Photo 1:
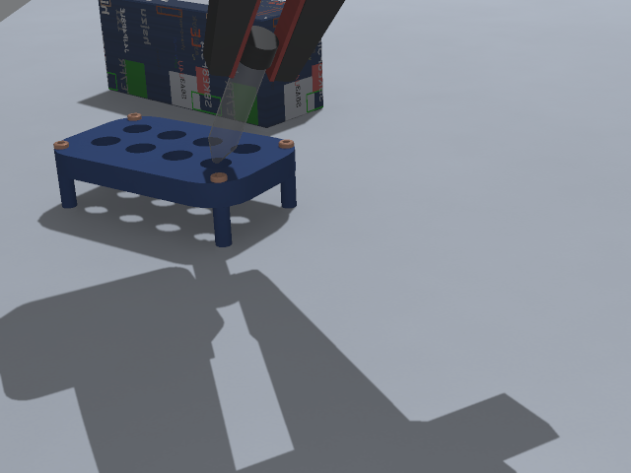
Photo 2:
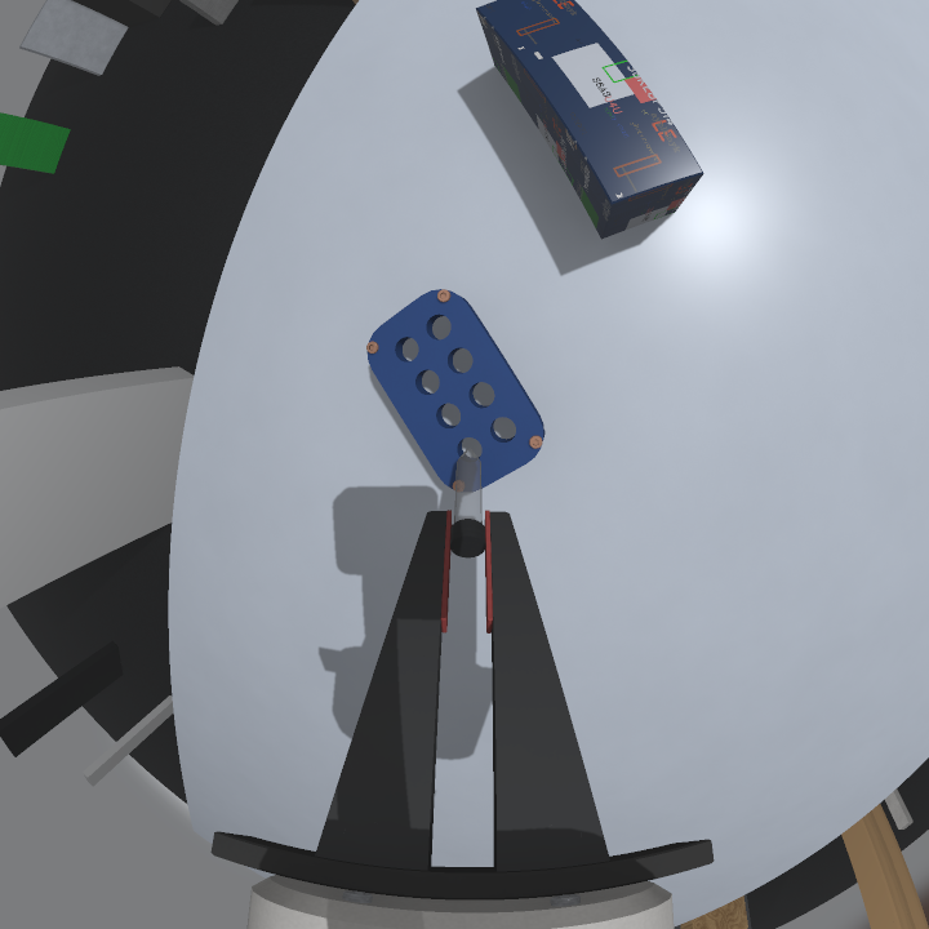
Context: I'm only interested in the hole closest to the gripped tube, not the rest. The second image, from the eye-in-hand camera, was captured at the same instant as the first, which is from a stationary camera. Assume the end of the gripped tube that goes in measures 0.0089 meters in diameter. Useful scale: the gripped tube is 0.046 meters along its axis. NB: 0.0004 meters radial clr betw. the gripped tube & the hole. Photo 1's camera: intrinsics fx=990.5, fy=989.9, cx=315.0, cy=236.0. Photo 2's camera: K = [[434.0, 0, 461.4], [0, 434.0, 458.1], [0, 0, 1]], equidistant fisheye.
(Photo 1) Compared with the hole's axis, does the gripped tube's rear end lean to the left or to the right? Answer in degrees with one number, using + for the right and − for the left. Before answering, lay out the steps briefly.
Tip at [215, 160]
30 mm back along its center line: [243, 84]
If it were straight, that would be at [208, 63]
The difference has a component of 33.0 px to the right
At about 3.48 px/mm, that's 33.0 / 3.48 = 9.5 mm
Its rear end leans asin(9.5 / 30) = 18° that way, so its tip points to the left
Answer: 18
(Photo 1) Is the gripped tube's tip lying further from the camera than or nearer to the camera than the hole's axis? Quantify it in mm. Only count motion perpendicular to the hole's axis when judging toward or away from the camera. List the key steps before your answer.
Photo 1: tip at [215, 160], hole at [215, 163]
Photo 2: tip at [469, 450], hole at [469, 449]
Let g be the gap along the axis, d the offset away from photo 1's camera, and s the offset to the right in photo 1
s ≈ 0.0 mm
In photo 1 it looks 0.6 mm out along the axis: 0.94 g + 0.33 d = 0.6
In photo 2 it looks 0.3 mm out along the axis: 0.3 g - 0.85 d - 0.43 s = 0.3
Solving: g = 0.7 mm, d = -0.1 mm
Answer: 0.1 mm nearer
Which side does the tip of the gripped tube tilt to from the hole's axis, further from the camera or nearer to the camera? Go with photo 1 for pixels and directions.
Further
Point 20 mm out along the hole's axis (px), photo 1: [211, 99]
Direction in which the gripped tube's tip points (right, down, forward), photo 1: [-0.33, 0.68, 0.66]
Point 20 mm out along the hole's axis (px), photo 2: [456, 462]
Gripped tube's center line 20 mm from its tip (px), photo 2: [468, 487]
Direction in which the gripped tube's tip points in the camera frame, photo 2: [0.02, -0.64, 0.76]
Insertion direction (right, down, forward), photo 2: [0.23, -0.23, 0.95]
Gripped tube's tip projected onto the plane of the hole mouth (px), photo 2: [469, 450]
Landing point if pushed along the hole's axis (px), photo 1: [215, 163]
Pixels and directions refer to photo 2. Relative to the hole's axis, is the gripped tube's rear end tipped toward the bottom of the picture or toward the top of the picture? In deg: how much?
27 deg down
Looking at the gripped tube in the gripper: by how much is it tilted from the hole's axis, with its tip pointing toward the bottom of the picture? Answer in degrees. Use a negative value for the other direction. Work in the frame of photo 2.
-27
